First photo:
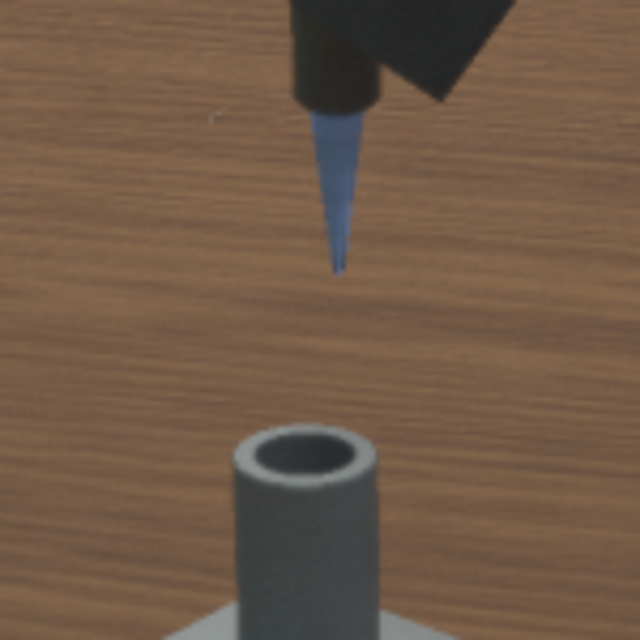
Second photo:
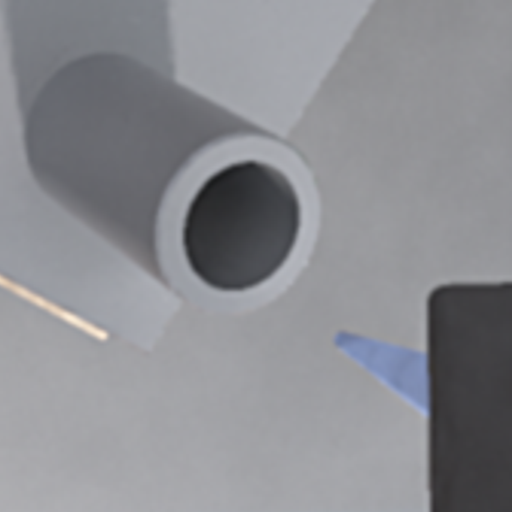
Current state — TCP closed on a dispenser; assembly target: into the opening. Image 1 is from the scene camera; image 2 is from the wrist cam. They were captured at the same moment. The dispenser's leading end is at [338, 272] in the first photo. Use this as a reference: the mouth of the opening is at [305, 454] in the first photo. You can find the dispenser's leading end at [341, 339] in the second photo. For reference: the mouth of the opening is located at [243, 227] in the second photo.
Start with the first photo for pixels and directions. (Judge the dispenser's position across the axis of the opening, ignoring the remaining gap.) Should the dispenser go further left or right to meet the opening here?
left
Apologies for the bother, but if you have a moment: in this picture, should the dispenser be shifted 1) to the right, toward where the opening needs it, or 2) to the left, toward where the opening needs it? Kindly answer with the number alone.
2
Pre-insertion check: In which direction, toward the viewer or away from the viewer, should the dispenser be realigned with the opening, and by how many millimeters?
Toward the viewer, 0.8 mm
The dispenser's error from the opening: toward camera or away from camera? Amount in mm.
Away from camera, 0.8 mm.
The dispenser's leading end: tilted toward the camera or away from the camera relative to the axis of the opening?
away
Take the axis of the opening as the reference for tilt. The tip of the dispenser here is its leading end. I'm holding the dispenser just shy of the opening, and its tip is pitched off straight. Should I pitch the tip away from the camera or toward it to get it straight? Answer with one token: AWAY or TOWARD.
TOWARD
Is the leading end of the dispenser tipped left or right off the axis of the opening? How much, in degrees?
0°
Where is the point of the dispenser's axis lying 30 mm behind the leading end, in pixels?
[336, 55]
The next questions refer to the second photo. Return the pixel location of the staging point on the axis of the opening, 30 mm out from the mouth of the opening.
[417, 340]
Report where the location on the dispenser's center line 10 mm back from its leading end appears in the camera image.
[406, 371]
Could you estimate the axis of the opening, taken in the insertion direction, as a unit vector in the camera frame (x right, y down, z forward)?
[-0.58, -0.49, 0.65]
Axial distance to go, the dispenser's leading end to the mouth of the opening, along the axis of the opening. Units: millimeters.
25.1 mm
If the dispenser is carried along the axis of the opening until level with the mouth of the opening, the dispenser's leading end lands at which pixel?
[202, 244]
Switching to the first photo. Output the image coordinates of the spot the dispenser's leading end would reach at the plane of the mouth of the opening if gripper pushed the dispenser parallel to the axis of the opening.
[340, 451]
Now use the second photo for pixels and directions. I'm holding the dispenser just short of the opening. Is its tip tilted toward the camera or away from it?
Away from the camera.
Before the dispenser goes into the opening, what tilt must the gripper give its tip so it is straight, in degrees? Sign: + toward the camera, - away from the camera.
+5°
